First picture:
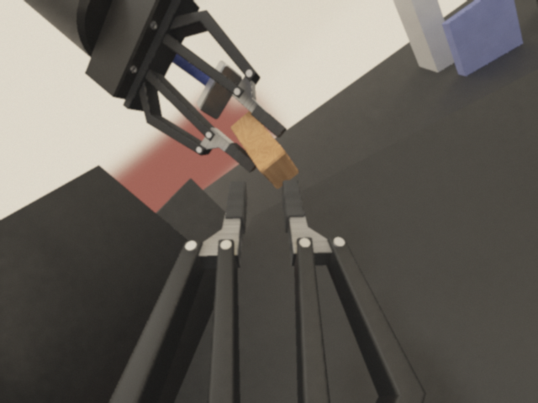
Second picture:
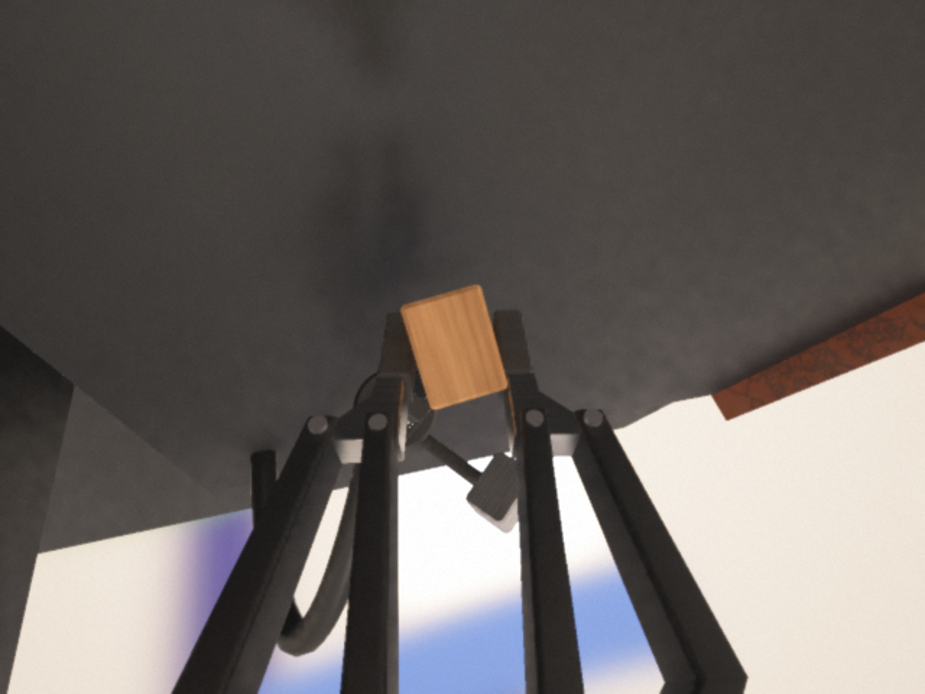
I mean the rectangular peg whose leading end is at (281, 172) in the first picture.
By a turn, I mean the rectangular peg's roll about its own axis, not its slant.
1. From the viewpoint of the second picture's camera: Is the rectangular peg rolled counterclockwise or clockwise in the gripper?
counterclockwise
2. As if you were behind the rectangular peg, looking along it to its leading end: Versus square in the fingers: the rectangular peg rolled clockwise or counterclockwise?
counterclockwise
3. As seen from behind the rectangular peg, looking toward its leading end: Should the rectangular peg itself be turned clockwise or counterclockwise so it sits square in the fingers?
clockwise
